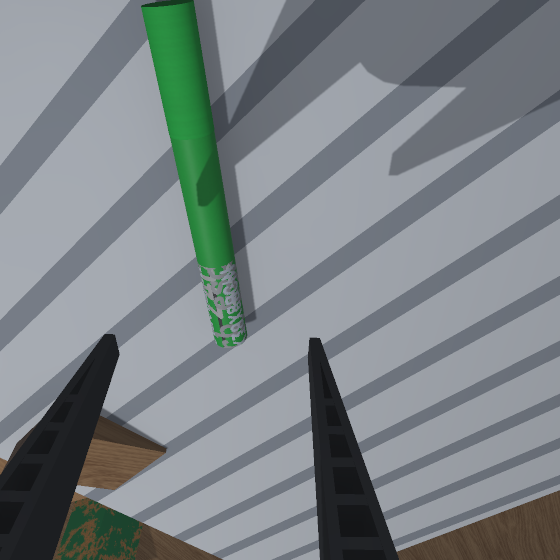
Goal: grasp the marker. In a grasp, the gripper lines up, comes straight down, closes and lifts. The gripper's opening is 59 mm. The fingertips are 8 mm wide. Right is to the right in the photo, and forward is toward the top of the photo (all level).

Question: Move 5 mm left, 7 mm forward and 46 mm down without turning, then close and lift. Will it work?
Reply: No.

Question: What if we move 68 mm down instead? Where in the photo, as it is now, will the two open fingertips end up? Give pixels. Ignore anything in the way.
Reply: [161, 231] and [300, 234]

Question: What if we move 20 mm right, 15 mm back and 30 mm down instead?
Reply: [199, 317] and [354, 319]
